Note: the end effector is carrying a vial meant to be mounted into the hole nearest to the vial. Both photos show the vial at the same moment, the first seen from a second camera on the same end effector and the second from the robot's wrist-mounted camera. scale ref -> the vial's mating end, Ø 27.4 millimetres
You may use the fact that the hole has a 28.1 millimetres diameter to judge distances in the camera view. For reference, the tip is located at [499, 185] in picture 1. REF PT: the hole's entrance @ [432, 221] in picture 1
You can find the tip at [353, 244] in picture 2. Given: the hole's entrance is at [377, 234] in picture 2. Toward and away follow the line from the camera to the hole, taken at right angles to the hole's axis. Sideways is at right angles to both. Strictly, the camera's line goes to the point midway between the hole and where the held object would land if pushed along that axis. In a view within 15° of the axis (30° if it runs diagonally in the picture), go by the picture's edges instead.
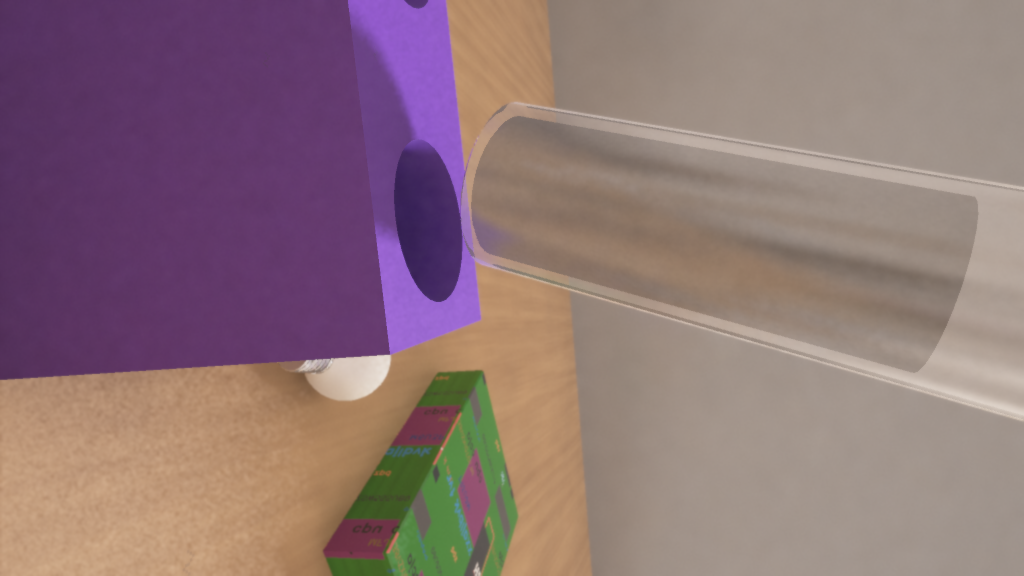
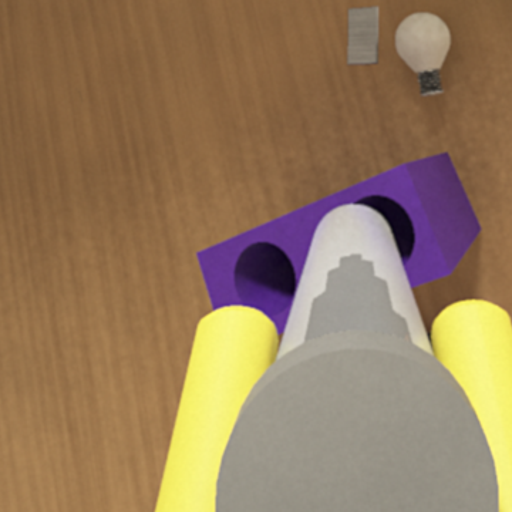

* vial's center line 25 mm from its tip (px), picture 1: [642, 217]
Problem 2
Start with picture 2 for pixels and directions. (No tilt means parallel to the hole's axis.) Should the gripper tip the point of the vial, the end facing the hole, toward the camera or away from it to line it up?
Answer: Toward the camera
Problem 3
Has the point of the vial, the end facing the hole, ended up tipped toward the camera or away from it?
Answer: Away from it
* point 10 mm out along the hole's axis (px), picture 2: [368, 240]
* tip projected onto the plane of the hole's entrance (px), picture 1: [430, 195]
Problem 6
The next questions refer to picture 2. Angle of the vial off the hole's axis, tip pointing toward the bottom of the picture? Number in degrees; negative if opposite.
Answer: -12
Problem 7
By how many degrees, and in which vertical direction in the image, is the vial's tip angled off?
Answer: 12° up
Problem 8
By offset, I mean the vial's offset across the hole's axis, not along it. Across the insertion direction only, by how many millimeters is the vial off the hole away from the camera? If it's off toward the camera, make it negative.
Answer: +4 mm
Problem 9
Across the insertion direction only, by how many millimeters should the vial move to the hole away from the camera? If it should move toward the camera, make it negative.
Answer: -4 mm
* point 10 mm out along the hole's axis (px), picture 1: [486, 214]
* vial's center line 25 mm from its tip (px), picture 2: [353, 265]
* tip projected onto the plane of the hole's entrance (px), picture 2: [365, 236]
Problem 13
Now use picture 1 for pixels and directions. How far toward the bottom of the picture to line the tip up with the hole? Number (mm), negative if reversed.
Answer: 5
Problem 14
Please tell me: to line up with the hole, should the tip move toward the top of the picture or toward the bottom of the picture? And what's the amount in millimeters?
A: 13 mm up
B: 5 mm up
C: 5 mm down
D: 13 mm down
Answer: C
